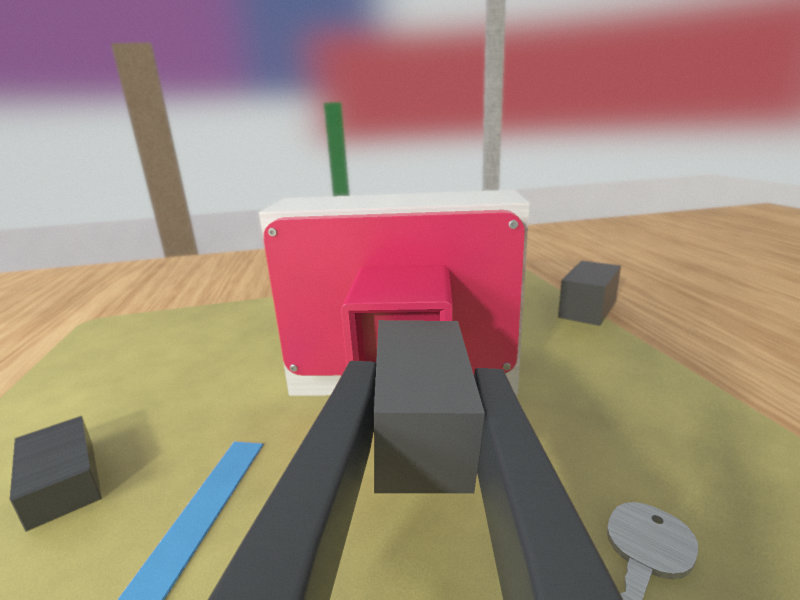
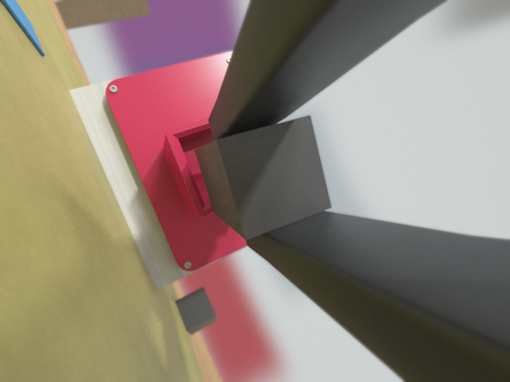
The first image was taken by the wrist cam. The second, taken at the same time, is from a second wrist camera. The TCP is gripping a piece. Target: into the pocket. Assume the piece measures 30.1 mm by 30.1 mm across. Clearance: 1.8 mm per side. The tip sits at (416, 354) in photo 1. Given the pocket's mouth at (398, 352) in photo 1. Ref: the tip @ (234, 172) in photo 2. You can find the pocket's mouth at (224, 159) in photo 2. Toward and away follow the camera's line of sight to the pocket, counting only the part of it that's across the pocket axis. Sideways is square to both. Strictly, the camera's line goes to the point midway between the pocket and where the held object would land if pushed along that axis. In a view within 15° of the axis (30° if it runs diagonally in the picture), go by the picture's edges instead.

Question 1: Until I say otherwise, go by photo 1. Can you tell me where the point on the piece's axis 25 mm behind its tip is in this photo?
(420, 393)
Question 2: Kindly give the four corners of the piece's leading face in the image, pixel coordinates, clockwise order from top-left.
(378, 320), (457, 321), (452, 386), (378, 385)
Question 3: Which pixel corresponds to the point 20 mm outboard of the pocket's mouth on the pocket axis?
(394, 379)
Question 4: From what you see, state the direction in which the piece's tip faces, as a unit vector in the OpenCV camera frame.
[-0.02, -0.42, 0.91]
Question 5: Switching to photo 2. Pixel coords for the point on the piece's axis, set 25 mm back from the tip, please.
(249, 174)
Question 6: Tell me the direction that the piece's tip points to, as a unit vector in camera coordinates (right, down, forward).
[-0.31, -0.08, 0.95]
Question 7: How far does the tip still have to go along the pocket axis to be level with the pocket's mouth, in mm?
4 mm
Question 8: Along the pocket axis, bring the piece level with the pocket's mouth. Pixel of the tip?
(232, 173)
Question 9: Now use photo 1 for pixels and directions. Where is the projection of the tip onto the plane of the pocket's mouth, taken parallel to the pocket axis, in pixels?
(417, 350)
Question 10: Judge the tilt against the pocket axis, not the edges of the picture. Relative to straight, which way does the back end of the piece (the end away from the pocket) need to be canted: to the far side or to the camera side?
Camera side
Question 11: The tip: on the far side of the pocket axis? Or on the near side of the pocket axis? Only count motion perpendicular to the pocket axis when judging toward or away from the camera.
near side
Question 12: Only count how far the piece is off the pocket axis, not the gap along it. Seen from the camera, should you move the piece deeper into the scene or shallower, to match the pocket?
Deeper
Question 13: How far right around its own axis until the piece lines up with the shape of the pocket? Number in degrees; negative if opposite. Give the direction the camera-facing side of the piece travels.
-4
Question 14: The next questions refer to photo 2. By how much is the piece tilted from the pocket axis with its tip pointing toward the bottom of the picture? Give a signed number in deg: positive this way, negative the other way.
-5
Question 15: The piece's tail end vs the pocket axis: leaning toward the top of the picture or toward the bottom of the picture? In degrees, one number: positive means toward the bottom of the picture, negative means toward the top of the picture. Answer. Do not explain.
5
